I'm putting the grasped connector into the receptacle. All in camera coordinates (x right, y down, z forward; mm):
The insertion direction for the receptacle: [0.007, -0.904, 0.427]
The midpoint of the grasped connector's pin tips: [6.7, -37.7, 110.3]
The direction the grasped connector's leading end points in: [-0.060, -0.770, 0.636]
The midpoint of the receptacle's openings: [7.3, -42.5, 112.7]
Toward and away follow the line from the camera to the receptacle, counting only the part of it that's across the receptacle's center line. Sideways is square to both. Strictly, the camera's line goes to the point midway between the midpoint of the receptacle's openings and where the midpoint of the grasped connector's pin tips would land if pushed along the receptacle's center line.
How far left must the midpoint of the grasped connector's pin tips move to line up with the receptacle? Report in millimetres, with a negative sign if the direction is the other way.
-0.5
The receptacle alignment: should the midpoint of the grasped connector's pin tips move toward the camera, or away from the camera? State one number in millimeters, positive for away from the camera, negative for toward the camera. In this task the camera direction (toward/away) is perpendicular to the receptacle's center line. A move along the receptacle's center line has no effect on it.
0.2
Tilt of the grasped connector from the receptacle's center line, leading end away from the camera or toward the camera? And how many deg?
Away, 14°
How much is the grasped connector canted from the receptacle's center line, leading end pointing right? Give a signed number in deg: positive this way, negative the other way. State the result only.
-5
